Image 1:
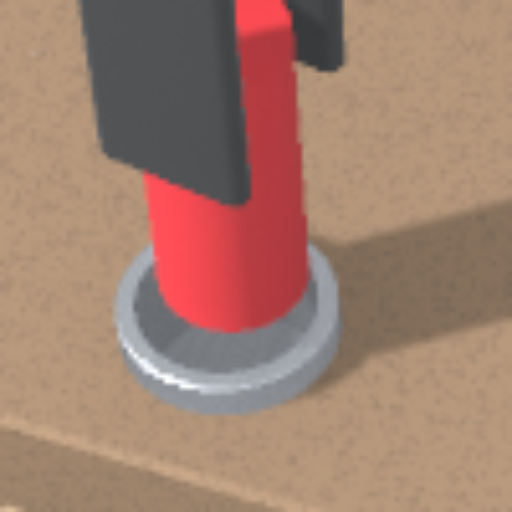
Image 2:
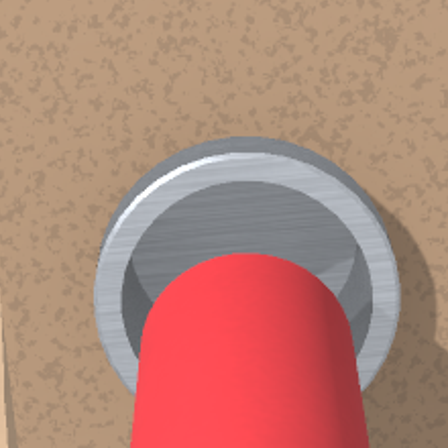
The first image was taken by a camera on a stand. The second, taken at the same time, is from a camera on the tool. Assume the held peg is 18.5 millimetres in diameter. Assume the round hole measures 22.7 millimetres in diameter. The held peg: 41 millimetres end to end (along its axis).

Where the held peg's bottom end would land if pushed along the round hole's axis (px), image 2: [245, 321]
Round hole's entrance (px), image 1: [226, 300]
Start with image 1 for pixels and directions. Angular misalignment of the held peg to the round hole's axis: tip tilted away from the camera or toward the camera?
Away
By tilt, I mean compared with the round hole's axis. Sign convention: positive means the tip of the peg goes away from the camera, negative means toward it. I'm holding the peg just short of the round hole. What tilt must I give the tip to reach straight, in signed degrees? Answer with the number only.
-2.1
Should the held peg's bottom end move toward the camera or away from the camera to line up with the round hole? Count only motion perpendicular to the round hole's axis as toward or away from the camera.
Away
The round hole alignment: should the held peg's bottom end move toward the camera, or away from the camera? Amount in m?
Away, 0.0013 m
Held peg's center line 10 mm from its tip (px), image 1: [228, 217]
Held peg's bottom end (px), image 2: [246, 352]
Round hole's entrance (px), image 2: [247, 301]
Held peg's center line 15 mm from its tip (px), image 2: [249, 442]
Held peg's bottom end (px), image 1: [233, 271]
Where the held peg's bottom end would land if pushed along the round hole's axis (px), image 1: [239, 307]
